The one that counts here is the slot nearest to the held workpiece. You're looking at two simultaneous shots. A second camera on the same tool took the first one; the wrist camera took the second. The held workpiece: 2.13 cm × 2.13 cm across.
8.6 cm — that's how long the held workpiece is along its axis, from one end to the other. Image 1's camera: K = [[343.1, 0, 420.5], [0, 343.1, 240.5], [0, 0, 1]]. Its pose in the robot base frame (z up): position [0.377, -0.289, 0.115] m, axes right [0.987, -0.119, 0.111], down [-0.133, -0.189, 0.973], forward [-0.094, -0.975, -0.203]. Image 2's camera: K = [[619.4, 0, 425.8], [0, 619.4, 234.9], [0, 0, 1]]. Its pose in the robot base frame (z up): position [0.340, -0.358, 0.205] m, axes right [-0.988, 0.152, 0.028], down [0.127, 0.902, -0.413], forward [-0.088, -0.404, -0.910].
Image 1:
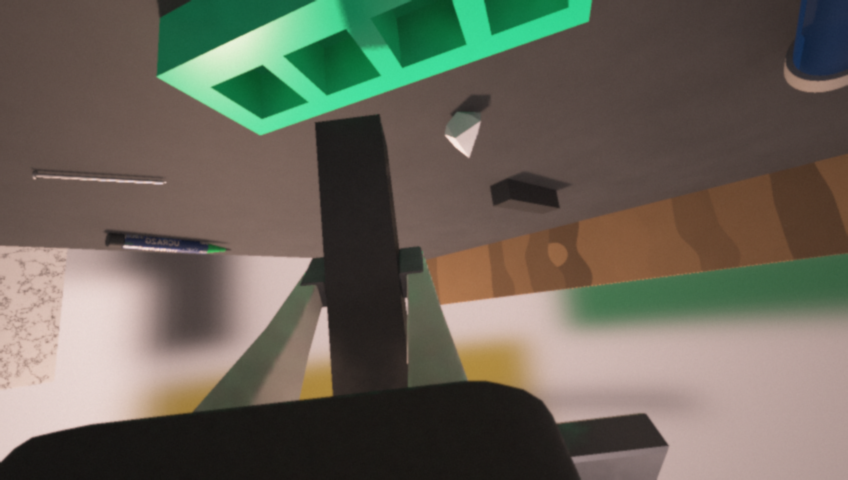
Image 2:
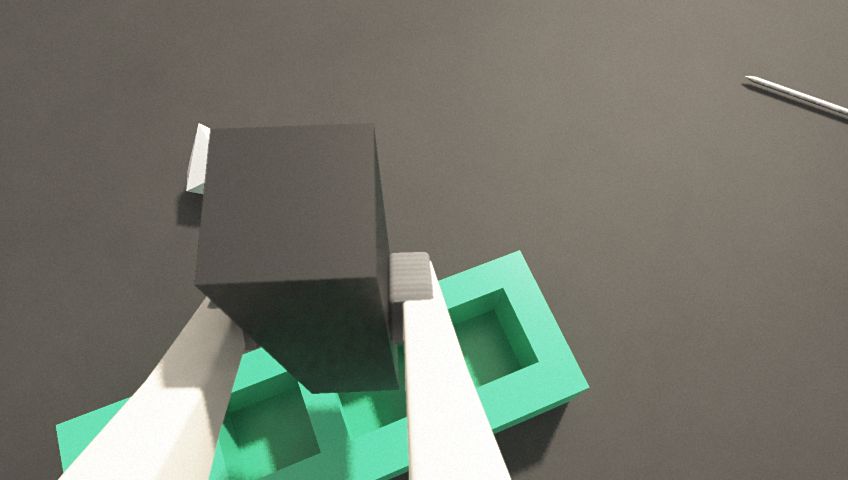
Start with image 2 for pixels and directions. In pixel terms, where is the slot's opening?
(377, 381)
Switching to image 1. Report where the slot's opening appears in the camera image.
(335, 66)
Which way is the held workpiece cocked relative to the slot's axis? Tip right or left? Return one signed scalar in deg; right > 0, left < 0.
-1
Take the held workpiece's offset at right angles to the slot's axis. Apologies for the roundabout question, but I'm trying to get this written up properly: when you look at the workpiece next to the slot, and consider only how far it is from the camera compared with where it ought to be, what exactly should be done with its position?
Move it closer to the camera
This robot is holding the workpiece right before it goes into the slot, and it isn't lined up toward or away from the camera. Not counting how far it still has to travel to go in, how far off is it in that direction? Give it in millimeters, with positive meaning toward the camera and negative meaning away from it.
-2.3 mm
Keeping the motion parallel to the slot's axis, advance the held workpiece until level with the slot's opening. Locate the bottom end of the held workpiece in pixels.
(349, 71)
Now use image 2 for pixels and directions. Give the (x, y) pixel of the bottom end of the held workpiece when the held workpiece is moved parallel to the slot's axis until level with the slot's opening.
(362, 371)
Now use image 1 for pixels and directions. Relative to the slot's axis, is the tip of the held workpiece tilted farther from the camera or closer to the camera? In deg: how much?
2° farther
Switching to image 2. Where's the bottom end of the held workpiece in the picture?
(355, 348)
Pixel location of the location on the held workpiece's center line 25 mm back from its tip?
(344, 323)
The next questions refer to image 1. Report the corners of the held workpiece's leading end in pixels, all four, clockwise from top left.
(314, 122), (379, 113), (387, 146), (332, 153)
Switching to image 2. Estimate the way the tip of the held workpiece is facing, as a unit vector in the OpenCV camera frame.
[-0.01, 0.38, 0.92]
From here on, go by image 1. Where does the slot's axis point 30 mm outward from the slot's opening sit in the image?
(340, 142)
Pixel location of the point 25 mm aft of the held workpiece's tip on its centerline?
(360, 200)
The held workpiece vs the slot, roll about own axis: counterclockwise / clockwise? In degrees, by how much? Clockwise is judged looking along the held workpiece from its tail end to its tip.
19° clockwise
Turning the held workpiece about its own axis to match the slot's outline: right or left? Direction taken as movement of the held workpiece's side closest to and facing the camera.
left
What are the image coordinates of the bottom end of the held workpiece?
(354, 135)
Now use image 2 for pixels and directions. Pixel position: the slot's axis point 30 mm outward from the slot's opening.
(372, 357)
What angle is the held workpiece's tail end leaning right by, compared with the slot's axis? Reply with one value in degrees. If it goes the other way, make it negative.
-1
